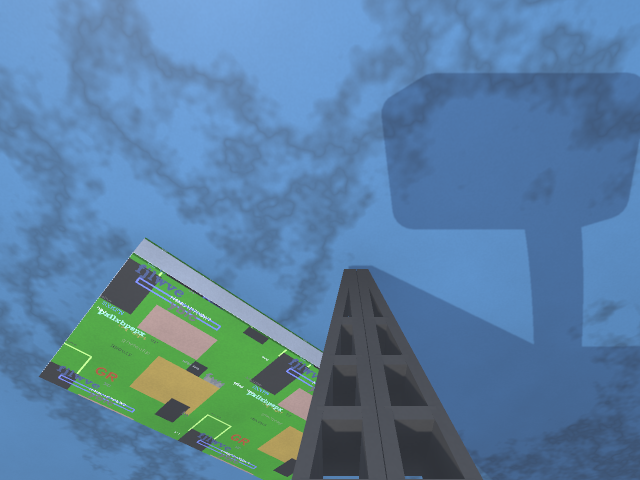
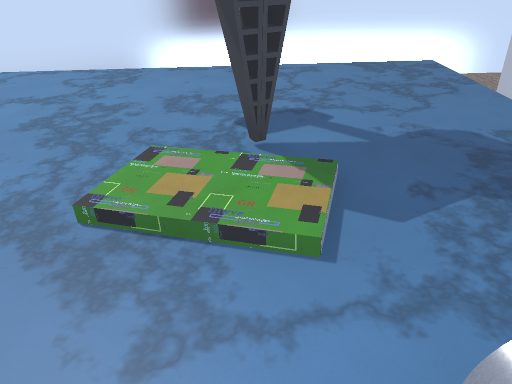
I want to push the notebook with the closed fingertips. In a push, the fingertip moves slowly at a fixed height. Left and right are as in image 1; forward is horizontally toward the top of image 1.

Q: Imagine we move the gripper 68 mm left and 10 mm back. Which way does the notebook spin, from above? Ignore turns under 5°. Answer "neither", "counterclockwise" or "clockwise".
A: counterclockwise

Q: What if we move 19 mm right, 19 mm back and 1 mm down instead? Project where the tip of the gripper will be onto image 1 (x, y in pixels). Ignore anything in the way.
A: [402, 316]
